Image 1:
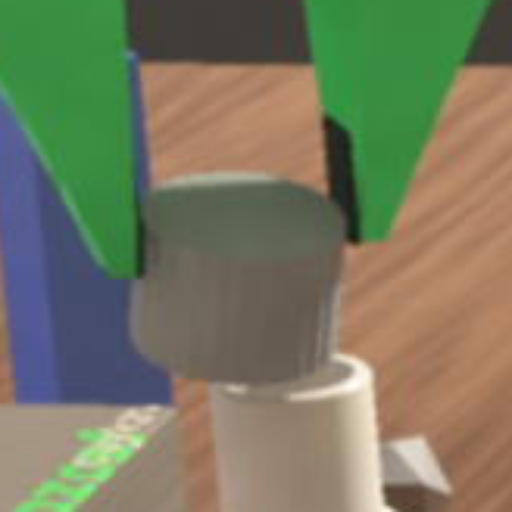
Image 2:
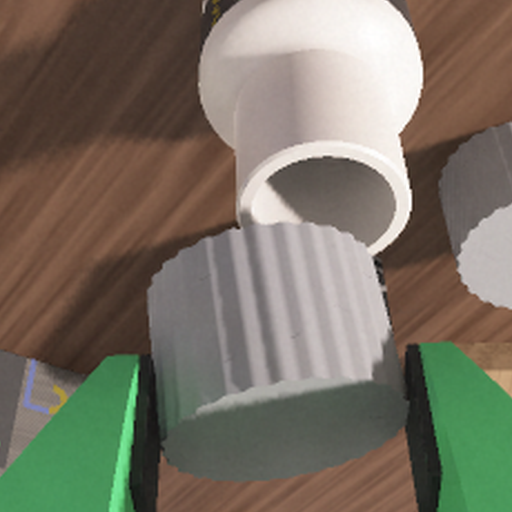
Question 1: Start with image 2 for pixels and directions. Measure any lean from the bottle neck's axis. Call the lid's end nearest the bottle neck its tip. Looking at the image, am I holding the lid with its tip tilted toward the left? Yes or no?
Yes
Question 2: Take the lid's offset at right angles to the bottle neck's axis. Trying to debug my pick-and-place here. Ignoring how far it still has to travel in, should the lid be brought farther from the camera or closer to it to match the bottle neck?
Closer
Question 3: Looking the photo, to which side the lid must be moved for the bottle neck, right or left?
Right
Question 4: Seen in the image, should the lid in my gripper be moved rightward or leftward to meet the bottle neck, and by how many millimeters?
Rightward, 8.4 mm
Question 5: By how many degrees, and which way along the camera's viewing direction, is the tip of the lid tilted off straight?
12° toward the camera
